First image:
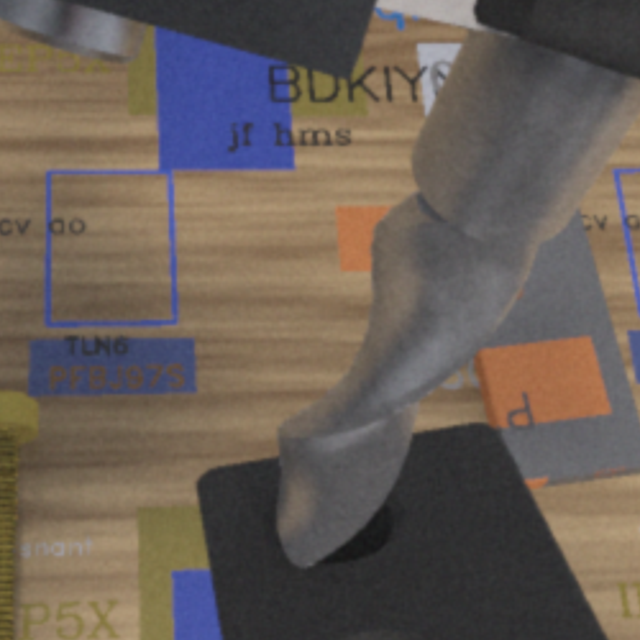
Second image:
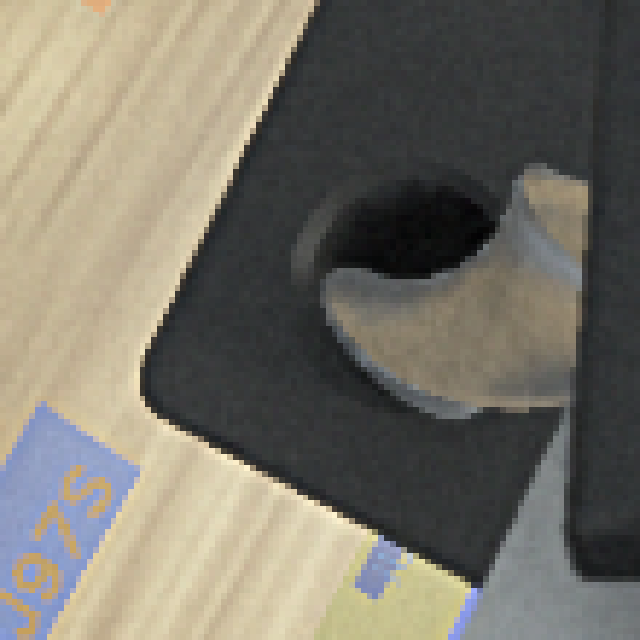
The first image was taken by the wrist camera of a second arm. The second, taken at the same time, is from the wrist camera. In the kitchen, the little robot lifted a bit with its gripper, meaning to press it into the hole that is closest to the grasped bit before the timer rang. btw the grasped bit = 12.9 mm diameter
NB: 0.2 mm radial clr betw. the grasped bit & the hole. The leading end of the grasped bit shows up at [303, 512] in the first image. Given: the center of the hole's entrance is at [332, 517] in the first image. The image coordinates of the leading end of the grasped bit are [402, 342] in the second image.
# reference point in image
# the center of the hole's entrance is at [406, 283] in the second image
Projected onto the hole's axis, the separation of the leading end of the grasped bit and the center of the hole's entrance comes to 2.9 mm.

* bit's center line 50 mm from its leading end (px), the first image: [467, 223]
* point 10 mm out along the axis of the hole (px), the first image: [324, 442]
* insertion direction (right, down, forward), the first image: [0.11, 0.86, 0.50]
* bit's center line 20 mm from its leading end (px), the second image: [525, 294]
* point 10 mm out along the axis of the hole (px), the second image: [377, 265]
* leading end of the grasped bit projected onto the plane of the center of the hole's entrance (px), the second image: [410, 347]
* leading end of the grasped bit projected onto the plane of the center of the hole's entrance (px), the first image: [305, 534]

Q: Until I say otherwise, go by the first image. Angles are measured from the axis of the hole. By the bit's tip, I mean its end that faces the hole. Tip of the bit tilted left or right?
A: Left

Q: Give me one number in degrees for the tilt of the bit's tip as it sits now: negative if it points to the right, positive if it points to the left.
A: +18°

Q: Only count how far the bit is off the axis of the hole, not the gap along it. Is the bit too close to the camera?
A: Yes.

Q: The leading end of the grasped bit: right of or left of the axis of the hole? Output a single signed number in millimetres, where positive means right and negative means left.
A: -3

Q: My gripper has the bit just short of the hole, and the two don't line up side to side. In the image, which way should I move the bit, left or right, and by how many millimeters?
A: Right, 3 mm

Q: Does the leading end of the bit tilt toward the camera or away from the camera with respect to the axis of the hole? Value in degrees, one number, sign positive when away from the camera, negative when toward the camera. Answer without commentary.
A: 26

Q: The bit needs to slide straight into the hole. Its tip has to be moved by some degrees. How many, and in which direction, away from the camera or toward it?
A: 26 degrees, toward the camera.

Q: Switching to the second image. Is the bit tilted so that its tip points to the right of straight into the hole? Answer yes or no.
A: no
